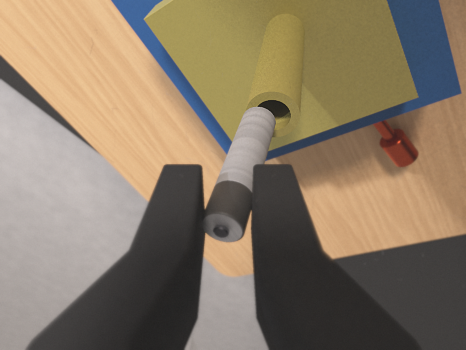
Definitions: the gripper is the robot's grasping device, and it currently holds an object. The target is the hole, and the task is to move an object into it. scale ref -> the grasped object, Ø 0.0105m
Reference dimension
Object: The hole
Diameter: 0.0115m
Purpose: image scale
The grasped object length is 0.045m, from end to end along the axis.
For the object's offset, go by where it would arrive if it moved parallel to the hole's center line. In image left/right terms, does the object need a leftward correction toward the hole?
No
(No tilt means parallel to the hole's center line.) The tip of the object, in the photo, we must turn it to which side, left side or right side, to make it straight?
left
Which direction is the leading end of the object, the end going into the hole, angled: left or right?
right
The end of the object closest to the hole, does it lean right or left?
It leans right.
